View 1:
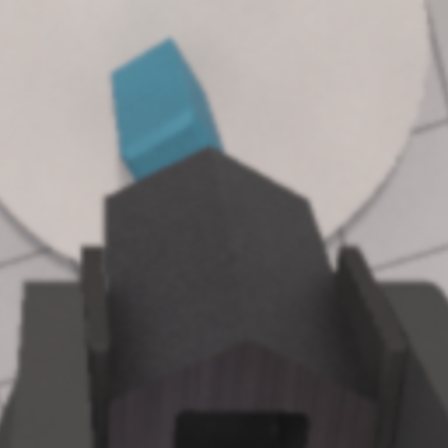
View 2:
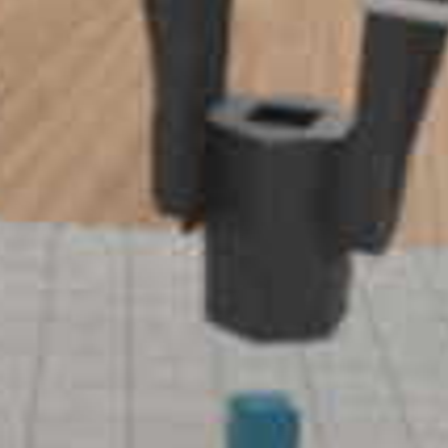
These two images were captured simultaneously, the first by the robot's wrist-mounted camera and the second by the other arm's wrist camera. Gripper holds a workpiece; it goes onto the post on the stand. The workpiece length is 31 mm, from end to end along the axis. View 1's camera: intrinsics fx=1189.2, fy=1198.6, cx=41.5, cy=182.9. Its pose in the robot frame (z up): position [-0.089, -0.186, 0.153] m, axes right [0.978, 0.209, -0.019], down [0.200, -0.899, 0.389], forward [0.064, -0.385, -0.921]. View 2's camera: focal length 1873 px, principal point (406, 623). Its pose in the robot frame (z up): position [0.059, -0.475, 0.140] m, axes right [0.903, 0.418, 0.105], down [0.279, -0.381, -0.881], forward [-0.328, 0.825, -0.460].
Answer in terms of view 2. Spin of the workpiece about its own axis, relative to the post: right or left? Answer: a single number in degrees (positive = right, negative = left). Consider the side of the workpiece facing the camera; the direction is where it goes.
-32.5
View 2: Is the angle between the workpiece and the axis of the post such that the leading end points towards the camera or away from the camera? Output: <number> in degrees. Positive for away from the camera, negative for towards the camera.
5.1
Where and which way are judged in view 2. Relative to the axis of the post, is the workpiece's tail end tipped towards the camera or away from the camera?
Towards
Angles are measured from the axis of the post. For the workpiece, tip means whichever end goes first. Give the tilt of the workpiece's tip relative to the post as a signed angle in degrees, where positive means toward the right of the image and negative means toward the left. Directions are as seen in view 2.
+2.1°
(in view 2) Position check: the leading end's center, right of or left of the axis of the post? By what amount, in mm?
Right, 0.7 mm
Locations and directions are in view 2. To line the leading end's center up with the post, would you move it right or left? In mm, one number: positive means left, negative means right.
0.7
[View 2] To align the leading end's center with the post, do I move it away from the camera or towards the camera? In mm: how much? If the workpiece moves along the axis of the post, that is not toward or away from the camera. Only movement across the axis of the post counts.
Away, 2.6 mm
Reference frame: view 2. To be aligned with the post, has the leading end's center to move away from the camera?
Yes
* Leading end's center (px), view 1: (202, 247)
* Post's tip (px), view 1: (177, 169)
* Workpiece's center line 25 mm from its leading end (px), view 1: (229, 413)
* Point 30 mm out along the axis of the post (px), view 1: (207, 303)
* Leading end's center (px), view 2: (276, 317)
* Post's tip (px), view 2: (265, 400)
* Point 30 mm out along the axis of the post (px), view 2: (280, 210)
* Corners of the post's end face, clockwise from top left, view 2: (234, 391), (283, 390), (297, 409), (248, 410)
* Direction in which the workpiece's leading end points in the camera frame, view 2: [-0.07, 0.84, 0.54]
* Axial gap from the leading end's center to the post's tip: 14.4 mm
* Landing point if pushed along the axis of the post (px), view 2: (269, 406)
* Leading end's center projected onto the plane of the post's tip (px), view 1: (188, 189)
